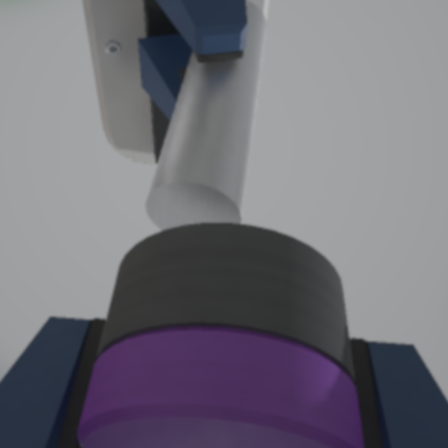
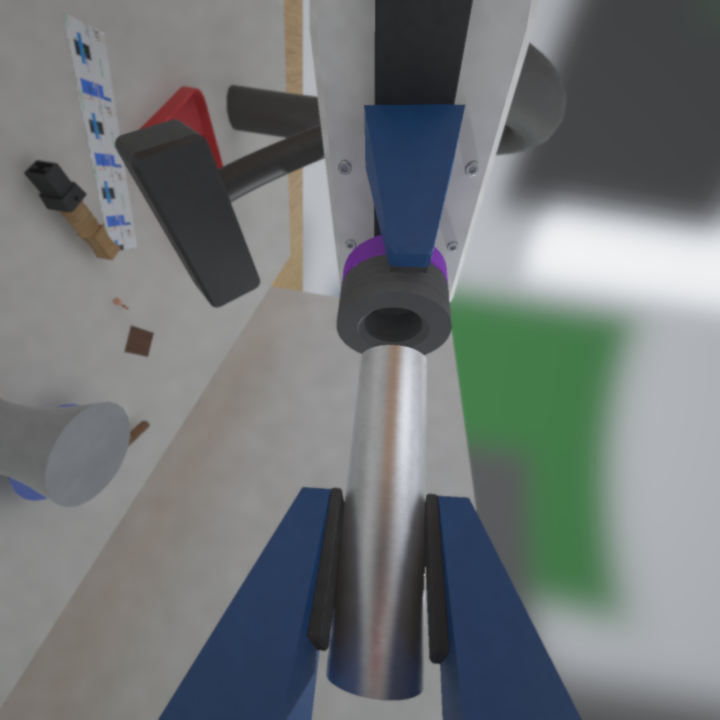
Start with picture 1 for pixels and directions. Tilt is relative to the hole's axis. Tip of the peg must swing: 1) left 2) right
2
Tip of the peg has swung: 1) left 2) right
1
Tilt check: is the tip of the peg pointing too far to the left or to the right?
left
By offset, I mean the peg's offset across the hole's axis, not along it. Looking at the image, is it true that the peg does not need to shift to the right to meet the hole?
No
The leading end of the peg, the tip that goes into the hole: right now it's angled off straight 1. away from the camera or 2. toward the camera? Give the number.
1
